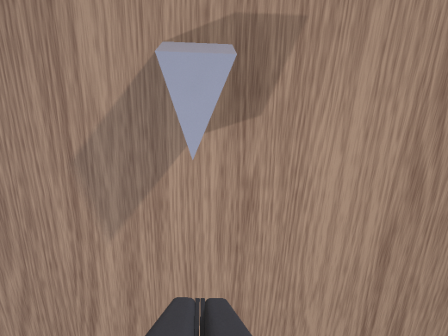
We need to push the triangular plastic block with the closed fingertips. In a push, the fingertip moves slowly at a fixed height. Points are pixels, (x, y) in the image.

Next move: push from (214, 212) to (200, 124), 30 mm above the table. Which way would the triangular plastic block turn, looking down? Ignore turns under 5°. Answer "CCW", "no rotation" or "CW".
CW
